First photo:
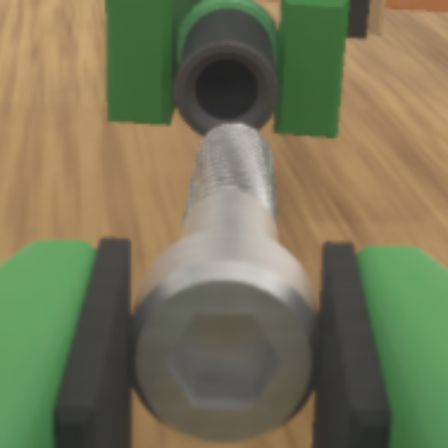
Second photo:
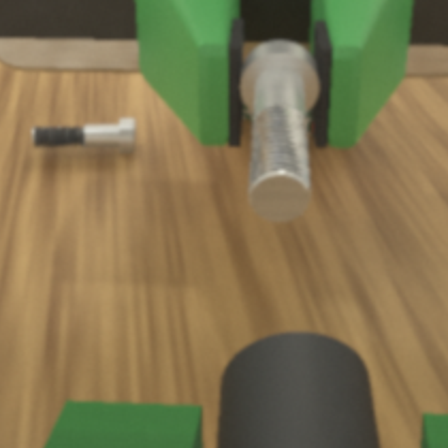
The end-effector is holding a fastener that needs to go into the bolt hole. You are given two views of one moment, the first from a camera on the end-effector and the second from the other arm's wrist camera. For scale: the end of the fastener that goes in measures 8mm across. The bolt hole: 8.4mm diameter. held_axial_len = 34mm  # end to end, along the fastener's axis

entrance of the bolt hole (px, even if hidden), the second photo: (295, 382)
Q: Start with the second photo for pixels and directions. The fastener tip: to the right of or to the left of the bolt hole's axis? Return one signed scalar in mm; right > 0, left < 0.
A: -1
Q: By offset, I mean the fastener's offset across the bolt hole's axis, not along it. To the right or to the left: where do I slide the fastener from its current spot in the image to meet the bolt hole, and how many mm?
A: To the right, 1 mm
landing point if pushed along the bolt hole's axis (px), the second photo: (284, 372)
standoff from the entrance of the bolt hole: 26 mm
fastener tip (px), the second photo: (279, 199)
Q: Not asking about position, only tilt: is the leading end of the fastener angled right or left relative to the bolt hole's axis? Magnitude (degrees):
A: 1° left
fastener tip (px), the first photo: (233, 159)
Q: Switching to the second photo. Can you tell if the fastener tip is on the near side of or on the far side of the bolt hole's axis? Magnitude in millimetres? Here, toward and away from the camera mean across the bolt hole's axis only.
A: 1 mm to the near side
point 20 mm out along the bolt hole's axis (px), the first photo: (224, 149)
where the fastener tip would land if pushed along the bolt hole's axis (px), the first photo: (234, 83)
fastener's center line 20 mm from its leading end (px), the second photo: (279, 115)
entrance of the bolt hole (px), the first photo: (226, 92)
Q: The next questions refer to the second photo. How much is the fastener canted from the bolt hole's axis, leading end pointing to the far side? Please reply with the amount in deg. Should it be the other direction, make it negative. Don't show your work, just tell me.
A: 1
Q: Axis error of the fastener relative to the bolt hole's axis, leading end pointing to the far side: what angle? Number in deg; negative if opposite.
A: 1
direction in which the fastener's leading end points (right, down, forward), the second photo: [0.03, 0.47, -0.88]
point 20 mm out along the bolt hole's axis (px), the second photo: (289, 240)
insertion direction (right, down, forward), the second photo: [0.05, 0.46, -0.89]
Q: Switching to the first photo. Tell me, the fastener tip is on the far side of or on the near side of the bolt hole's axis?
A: near side
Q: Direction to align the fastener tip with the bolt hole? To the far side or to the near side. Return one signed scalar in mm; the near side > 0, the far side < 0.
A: -1
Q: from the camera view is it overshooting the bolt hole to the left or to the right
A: to the right
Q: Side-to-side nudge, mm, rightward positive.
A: -1 mm
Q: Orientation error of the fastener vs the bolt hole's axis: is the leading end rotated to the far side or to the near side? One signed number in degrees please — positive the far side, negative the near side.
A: 1
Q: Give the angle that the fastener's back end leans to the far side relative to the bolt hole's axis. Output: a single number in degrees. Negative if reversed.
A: -1
